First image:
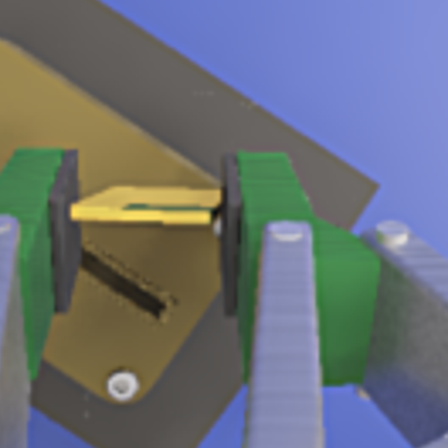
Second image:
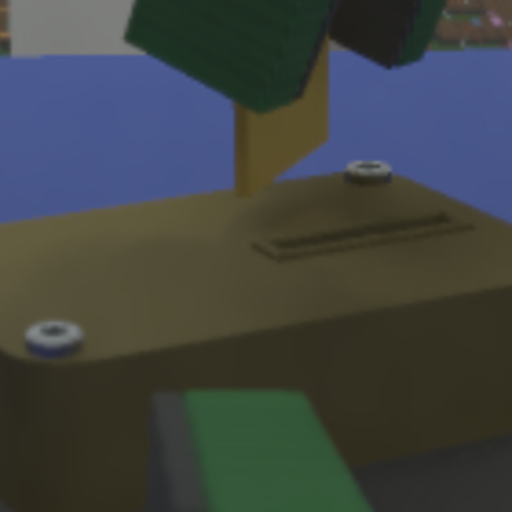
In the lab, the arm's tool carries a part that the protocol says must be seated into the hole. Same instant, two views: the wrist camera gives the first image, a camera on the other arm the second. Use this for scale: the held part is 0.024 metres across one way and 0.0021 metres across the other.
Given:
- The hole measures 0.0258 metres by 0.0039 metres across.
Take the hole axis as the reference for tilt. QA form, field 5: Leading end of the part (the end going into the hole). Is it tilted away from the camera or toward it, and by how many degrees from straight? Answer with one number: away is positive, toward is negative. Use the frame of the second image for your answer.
6°
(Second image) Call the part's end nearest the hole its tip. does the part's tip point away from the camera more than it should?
yes
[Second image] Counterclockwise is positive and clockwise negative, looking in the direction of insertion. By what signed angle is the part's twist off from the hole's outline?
+33°
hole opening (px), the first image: (110, 277)
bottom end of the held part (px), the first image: (172, 193)
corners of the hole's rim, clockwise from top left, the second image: (268, 240), (439, 212), (456, 220), (283, 248)
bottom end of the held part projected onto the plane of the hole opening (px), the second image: (283, 186)
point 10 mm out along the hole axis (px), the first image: (103, 286)
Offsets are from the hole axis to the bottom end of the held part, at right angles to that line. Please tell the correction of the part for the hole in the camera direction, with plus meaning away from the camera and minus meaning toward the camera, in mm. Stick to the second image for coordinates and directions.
-19.7 mm
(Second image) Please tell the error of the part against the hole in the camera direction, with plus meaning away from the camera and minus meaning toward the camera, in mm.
+19.7 mm
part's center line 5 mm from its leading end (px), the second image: (283, 134)
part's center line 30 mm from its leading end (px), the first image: (141, 213)
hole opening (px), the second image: (363, 230)
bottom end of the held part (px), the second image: (283, 168)
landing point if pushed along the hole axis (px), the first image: (173, 192)
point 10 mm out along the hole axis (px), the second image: (364, 156)
